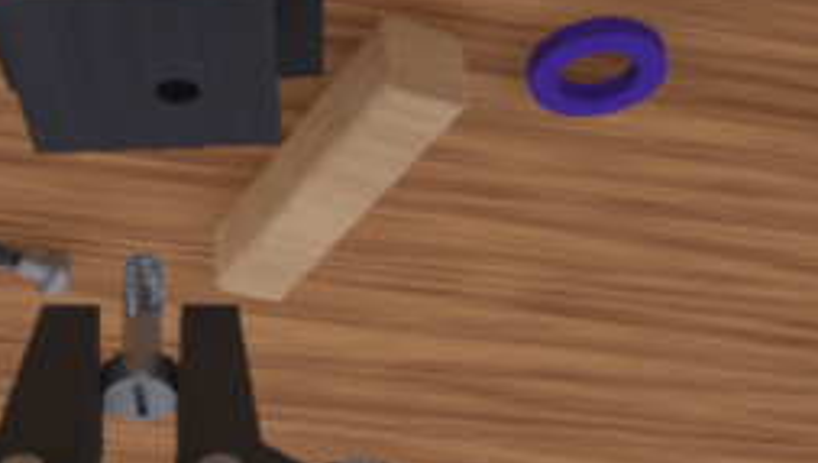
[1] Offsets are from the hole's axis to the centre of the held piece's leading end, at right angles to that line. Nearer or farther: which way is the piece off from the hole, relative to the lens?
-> Farther

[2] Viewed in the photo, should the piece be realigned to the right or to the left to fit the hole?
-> Right

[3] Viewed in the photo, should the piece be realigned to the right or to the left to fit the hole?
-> Right

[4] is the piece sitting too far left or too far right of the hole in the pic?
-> too far left

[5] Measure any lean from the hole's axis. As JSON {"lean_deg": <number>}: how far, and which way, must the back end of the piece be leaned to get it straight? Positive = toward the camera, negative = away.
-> {"lean_deg": -13.0}

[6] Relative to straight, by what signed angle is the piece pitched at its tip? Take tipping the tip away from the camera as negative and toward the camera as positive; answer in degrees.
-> -13.0°
